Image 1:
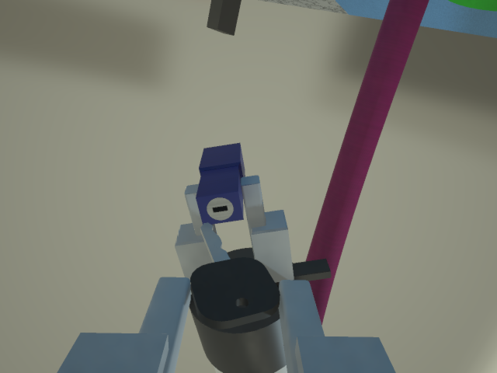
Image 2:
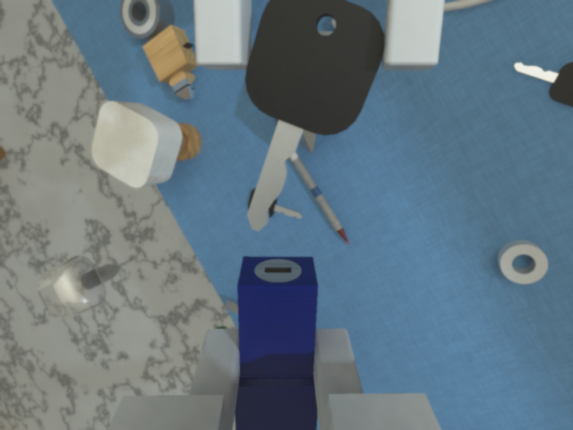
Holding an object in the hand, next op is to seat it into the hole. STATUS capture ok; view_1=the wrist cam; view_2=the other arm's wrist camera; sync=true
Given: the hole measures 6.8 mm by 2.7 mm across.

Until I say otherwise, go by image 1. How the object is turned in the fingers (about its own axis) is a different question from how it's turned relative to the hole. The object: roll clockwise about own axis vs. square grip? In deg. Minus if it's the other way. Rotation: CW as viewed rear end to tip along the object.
0

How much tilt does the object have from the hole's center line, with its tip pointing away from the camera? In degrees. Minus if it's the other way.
4

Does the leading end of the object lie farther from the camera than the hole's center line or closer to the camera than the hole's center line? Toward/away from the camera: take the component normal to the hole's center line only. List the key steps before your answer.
Image 1: tip at (206, 224), hole at (220, 209)
Image 2: tip at (256, 228), hole at (278, 270)
Let g be the gap along the axis, d the offset away from image 1's camera, and s the offset to the right in image 1
s ≈ -5.3 mm
In image 1 it looks 7.2 mm out along the axis: 0.53 g + 0.85 d + 0.03 s = 7.2
In image 2 it looks 10.0 mm out along the axis: 0.87 g - 0.46 d - 0.15 s = 10.0
Solving: g = 11.4 mm, d = 1.5 mm
Answer: Farther

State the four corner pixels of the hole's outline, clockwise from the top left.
(212, 207), (227, 205), (228, 210), (213, 212)

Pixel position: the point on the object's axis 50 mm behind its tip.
(244, 311)

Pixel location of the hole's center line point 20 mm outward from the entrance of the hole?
(217, 235)

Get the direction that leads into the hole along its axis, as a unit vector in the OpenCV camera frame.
[-0.05, -0.45, 0.89]

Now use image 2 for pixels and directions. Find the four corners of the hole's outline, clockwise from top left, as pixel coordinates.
(264, 267), (291, 267), (291, 272), (264, 272)

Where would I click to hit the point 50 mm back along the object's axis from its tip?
(330, 14)

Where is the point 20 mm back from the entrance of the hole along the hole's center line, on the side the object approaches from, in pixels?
(278, 196)

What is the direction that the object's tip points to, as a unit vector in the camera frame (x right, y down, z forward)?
[-0.33, 0.88, 0.34]

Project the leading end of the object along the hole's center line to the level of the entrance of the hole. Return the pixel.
(256, 269)

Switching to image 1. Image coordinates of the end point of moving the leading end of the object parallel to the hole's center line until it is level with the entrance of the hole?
(208, 210)

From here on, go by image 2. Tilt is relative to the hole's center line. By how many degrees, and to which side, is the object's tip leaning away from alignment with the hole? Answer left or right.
18 degrees, left

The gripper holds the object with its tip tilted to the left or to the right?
The tip is tilted to the left.
